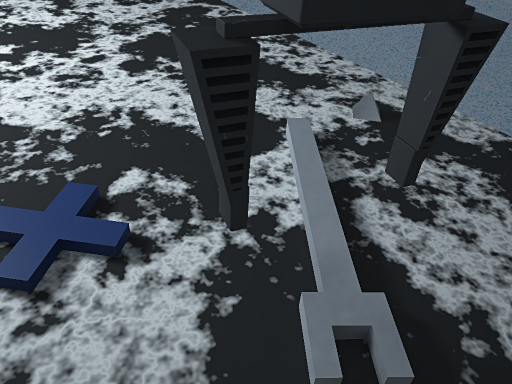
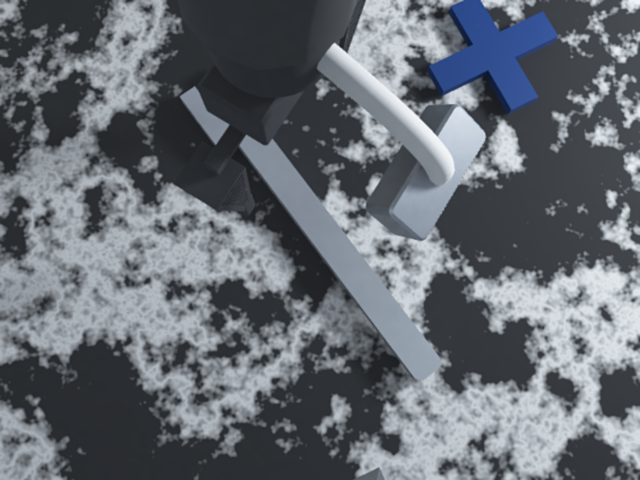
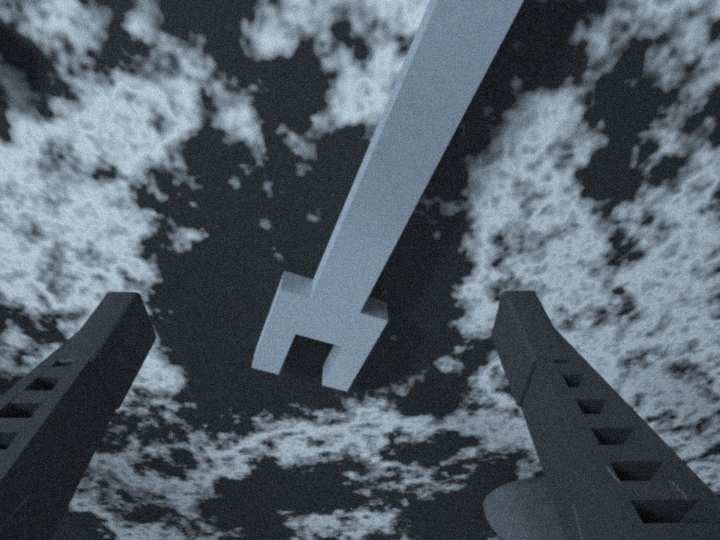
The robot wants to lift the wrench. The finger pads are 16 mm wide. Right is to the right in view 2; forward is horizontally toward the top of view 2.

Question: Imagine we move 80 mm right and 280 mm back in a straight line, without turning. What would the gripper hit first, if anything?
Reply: Nothing
